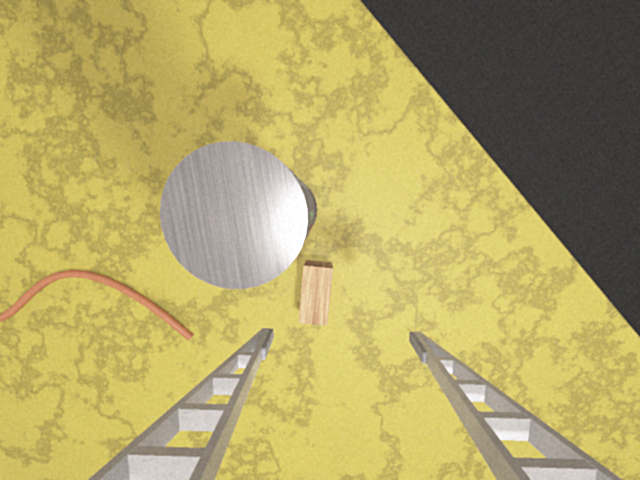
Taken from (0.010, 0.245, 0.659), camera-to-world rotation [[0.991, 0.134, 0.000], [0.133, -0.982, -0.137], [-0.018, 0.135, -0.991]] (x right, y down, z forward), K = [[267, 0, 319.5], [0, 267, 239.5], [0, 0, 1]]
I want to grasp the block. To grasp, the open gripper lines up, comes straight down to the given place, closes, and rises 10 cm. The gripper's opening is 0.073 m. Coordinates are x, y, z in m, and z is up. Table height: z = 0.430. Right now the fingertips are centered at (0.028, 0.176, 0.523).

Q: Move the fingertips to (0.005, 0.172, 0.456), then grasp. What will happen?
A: The fingers miss it, and close on air.

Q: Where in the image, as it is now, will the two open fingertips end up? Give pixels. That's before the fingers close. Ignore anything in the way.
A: (260, 293) and (352, 295)

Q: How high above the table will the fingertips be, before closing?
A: 0.026 m

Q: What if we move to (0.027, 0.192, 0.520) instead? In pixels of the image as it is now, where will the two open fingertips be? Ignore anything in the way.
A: (276, 304) and (410, 307)

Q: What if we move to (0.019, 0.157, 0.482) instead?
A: (268, 328) and (372, 331)

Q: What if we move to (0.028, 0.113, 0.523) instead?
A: (261, 435) and (389, 438)

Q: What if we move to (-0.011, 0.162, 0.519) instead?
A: (203, 344) and (332, 347)
